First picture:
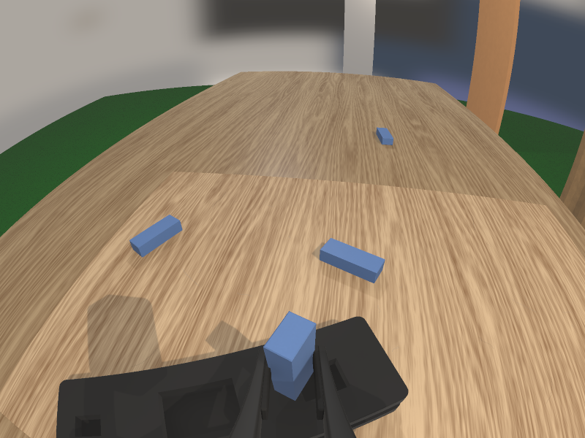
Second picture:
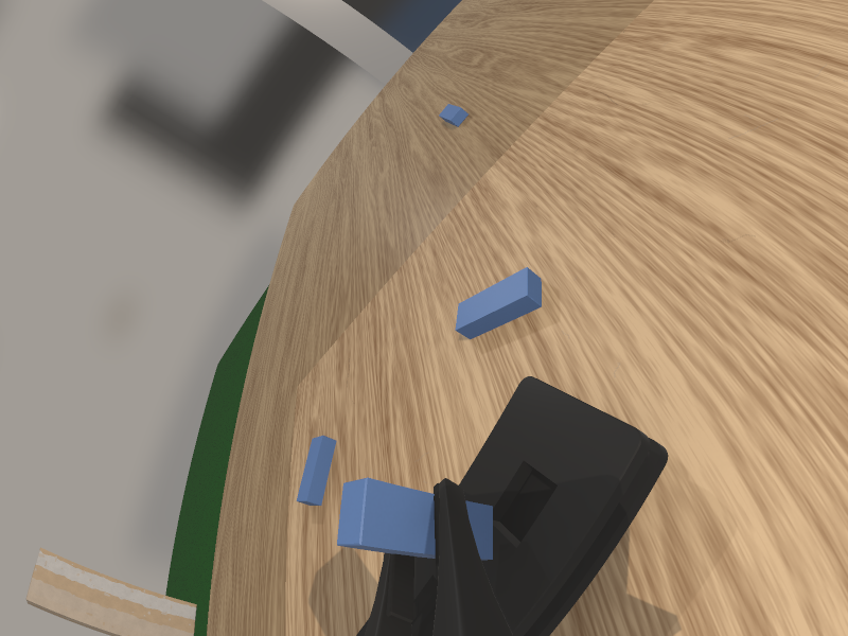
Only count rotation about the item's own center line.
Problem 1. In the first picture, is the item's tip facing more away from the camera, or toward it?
Away

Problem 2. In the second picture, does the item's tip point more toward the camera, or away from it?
Away

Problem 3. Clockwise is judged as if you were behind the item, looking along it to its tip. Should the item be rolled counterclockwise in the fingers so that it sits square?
Yes
